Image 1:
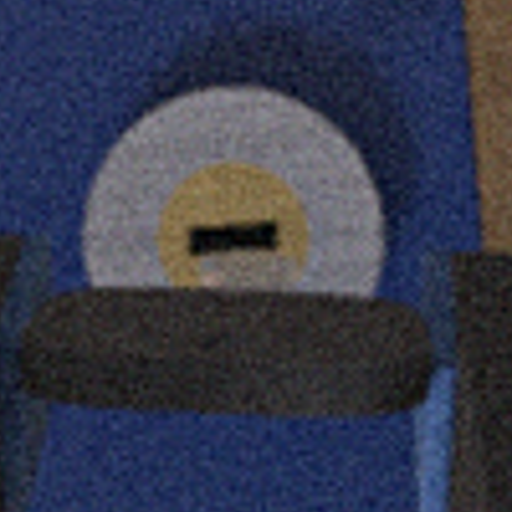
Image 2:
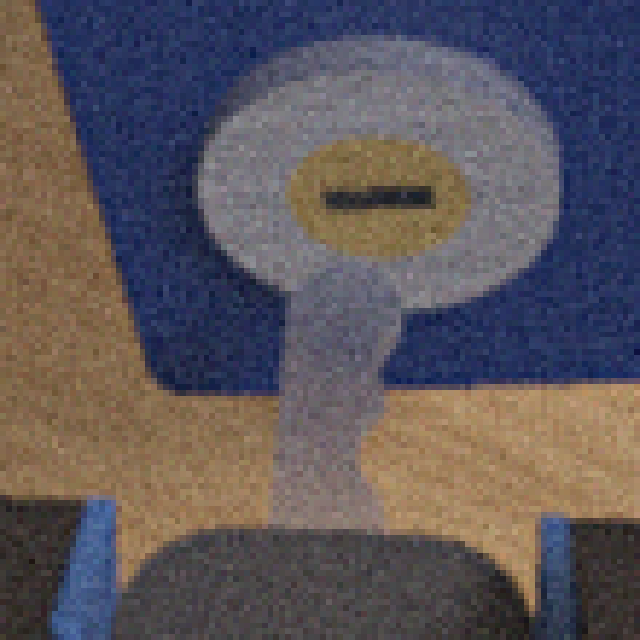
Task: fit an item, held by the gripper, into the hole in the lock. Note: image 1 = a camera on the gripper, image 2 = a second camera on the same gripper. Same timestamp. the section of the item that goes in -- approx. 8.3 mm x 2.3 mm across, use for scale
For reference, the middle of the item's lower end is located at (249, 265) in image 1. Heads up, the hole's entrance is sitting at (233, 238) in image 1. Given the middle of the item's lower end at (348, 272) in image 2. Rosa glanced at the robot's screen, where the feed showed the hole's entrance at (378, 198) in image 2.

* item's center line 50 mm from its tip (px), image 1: (219, 386)
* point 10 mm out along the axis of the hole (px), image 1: (227, 253)
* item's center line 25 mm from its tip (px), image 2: (328, 566)
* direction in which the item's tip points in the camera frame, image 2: [0.04, -0.73, 0.68]
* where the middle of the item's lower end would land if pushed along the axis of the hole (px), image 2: (354, 187)
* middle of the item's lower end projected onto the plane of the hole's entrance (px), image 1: (252, 251)

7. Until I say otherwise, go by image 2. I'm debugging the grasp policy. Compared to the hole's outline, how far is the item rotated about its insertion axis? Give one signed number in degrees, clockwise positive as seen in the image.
6°

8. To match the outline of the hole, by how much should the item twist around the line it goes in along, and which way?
Anticlockwise, 6°.

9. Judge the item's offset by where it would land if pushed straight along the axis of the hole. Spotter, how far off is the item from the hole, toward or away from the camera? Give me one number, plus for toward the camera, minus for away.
+1.1 mm

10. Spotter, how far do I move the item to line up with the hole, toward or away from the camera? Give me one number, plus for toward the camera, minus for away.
-1.1 mm

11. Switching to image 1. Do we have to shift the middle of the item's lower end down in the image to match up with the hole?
no

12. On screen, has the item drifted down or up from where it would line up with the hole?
Down
